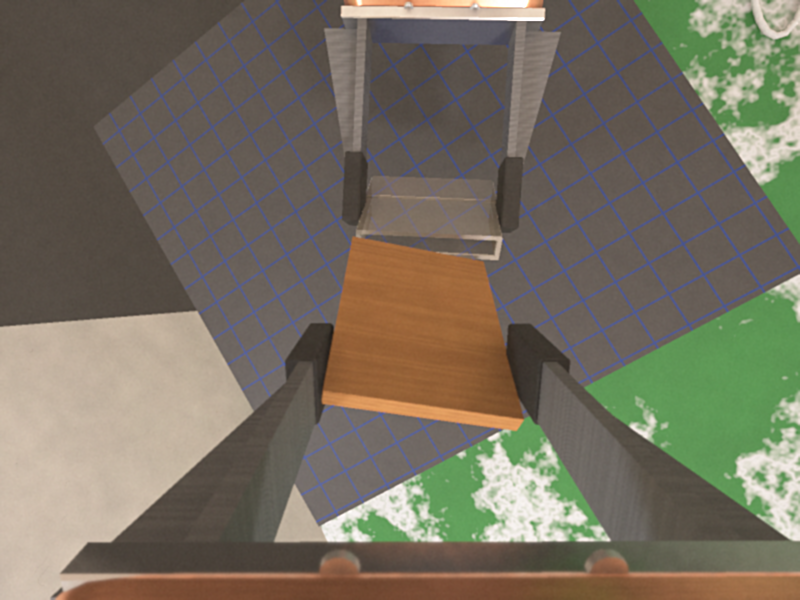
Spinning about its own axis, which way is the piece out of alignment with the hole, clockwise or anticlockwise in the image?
It's out clockwise.
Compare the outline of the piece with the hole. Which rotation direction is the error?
Clockwise
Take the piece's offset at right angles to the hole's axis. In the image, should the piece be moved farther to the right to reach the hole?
Yes
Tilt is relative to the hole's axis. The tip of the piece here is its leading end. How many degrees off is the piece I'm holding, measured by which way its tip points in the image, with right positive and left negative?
-4°
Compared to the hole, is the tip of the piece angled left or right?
Left.
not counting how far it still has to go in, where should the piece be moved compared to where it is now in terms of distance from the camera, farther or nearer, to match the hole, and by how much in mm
nearer, 1 mm
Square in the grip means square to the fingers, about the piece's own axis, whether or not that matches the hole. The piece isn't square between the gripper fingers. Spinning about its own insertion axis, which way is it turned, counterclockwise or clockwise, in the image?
clockwise
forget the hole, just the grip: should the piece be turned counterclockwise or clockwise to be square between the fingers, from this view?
counterclockwise
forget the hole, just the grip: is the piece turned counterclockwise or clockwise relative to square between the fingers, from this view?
clockwise
